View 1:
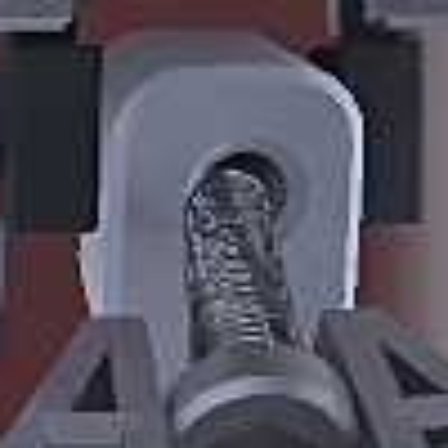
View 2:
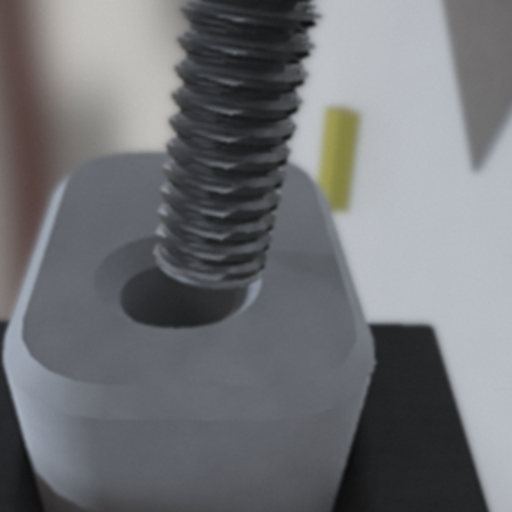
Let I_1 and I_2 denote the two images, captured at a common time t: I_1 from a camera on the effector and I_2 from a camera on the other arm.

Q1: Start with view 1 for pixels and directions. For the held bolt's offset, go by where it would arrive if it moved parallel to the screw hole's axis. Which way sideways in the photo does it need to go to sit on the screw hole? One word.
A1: right
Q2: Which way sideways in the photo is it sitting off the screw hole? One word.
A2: left
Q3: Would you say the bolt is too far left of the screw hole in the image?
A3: Yes
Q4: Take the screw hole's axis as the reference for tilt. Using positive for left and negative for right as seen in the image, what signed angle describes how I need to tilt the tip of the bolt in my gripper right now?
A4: 7.3°
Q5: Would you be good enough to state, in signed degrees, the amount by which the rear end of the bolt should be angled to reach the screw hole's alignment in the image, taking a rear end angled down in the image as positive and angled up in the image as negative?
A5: -5.2°
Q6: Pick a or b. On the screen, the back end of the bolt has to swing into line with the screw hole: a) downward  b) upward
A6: b
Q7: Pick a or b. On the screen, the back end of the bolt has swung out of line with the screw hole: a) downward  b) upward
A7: a
